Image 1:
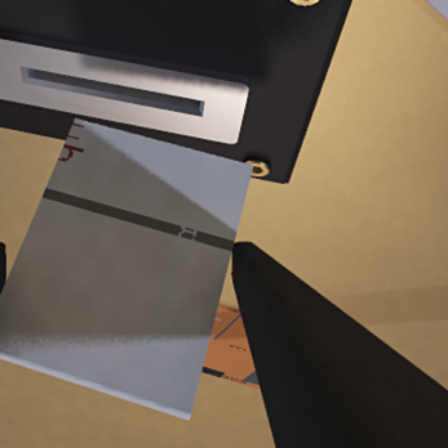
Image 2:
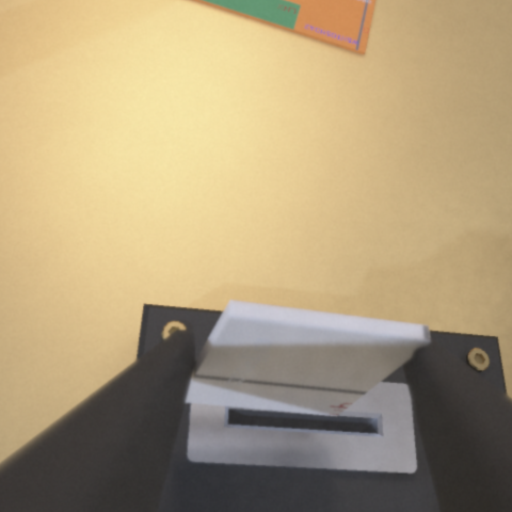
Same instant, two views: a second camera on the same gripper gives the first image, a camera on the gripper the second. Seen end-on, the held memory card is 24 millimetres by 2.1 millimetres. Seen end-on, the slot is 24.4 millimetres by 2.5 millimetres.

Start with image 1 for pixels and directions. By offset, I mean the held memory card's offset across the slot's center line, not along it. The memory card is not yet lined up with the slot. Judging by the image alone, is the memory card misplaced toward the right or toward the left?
Toward the right
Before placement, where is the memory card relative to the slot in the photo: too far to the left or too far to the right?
It's too far to the right.
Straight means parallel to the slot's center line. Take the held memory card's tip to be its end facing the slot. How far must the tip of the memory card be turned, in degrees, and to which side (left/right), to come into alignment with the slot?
4 degrees, left
